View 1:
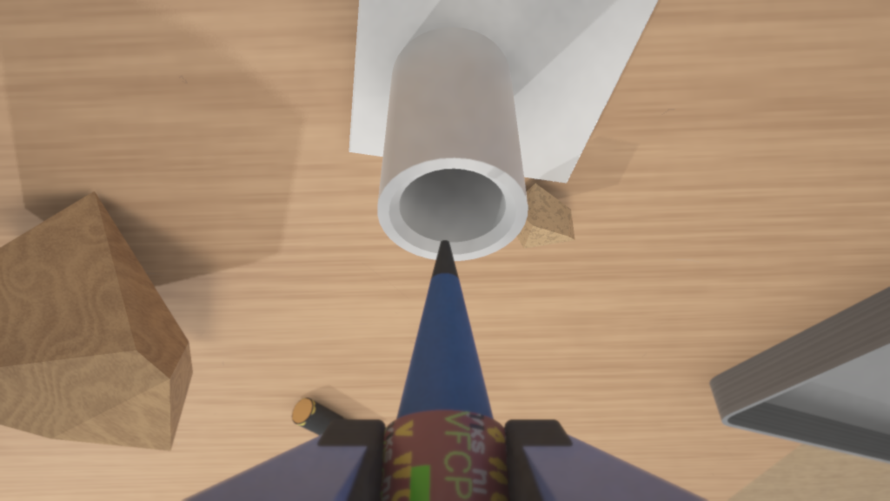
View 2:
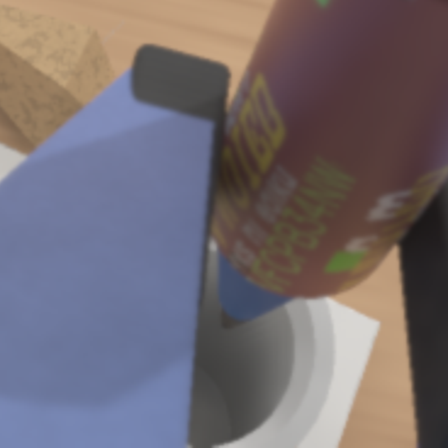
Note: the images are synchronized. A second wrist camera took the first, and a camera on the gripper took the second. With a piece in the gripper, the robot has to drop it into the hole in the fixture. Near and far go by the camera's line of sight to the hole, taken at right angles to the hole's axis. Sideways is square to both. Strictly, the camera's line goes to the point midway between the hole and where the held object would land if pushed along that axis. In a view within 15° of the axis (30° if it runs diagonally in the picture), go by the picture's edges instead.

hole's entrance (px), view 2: x=203, y=339
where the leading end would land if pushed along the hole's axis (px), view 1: x=445, y=216
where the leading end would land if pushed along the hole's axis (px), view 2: x=217, y=339
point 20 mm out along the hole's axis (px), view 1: x=453, y=299
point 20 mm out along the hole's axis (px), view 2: x=236, y=280
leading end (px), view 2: x=228, y=320
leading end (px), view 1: x=445, y=242
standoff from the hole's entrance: 6.8 mm
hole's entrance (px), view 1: x=452, y=215

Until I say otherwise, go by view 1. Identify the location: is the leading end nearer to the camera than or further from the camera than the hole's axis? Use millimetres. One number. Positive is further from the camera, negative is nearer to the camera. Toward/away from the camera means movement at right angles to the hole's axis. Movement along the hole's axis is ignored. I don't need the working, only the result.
+0.4

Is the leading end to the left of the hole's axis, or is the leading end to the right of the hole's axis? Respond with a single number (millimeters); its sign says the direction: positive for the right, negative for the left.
-1.5

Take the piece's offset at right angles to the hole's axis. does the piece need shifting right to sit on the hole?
yes
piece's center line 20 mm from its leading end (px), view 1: x=445, y=335
